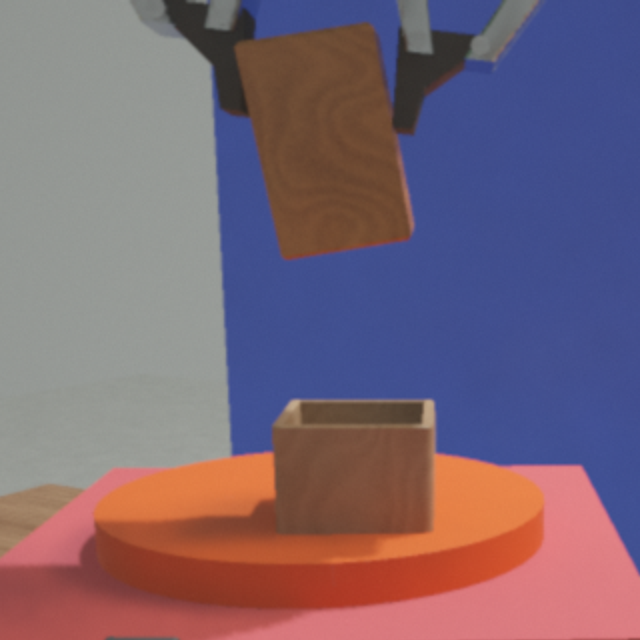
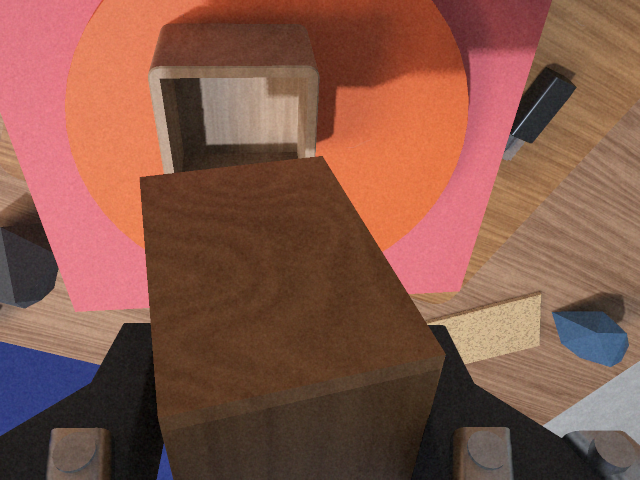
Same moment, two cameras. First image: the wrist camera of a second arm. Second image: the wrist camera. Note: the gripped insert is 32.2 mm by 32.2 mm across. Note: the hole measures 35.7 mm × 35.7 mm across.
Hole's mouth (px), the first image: [358, 412]
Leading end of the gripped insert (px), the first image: [352, 244]
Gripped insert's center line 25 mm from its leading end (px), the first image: [332, 144]
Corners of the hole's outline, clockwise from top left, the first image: [300, 401], [424, 401], [422, 424], [282, 424]
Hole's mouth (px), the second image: [238, 142]
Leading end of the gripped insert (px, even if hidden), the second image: [238, 236]
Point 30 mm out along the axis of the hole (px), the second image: [239, 212]
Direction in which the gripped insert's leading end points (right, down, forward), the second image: [-0.28, -0.60, 0.75]
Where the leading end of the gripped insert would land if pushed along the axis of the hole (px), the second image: [237, 121]
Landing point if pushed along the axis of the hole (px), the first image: [356, 416]
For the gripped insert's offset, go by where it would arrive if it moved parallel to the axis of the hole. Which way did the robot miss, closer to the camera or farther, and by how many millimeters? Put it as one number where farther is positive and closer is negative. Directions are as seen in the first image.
-6.0 mm
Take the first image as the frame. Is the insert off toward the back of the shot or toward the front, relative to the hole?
Toward the front
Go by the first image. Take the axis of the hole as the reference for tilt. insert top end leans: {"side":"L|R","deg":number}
{"side":"L","deg":10}
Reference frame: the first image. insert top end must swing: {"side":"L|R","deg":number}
{"side":"R","deg":10}
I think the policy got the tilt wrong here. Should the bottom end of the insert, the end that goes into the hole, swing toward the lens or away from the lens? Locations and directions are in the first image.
toward
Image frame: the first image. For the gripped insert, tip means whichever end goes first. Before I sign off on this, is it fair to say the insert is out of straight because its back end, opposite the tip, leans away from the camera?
No
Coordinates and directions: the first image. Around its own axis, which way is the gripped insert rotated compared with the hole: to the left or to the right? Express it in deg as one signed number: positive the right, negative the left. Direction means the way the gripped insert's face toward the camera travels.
0
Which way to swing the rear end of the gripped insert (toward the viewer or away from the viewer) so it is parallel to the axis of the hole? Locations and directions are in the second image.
Away
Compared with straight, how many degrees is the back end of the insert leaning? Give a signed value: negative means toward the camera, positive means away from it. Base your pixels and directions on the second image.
-4°
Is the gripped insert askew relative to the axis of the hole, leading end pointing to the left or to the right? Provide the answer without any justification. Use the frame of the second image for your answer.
Left
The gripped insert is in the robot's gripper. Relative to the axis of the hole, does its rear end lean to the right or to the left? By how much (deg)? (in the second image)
10 degrees right
